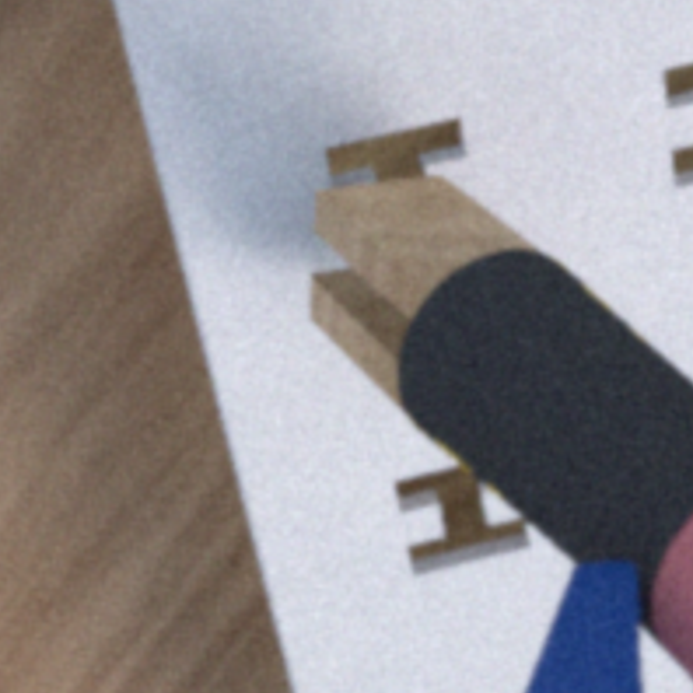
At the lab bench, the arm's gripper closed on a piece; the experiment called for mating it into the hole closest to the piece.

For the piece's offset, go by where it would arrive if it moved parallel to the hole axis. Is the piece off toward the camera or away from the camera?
away from the camera

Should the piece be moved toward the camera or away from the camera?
toward the camera

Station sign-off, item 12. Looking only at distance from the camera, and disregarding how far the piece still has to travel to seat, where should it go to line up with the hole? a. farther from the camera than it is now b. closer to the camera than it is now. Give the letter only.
b

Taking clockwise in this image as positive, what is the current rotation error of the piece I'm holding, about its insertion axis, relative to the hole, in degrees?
+15°

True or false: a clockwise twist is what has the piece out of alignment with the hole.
True

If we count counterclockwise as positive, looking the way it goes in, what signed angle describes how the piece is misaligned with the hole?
-15°

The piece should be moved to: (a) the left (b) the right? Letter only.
b

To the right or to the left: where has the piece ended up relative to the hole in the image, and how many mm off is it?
To the left, 4.1 mm

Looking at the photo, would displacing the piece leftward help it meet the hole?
No

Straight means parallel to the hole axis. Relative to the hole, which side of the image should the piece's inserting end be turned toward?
Right

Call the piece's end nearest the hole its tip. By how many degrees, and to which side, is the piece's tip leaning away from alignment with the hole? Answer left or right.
17 degrees, left
